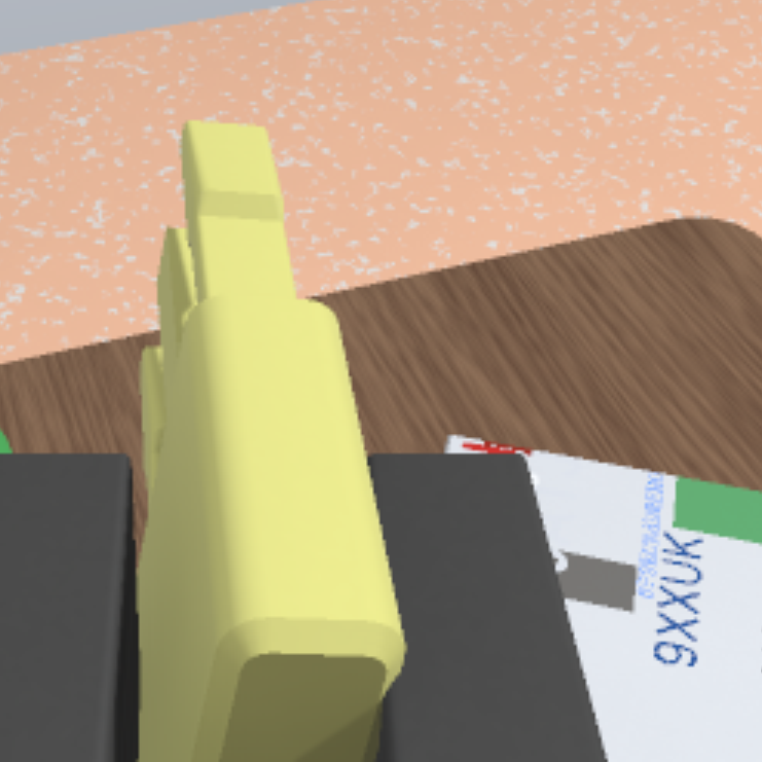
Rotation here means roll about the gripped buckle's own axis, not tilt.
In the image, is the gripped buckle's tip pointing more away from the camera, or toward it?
away
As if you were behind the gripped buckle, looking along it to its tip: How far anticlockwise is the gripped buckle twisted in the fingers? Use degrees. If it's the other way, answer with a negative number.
-9.5
